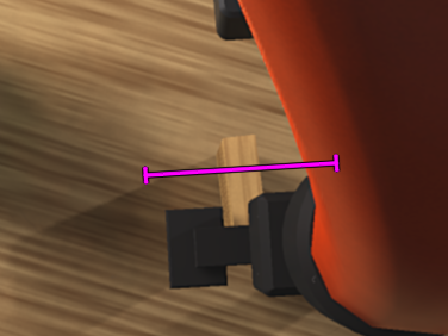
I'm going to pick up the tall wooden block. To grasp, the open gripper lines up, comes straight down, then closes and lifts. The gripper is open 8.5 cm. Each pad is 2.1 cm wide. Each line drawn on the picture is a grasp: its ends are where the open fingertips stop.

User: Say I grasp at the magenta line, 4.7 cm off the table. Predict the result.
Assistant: It's held firmly, and lifts cleanly.
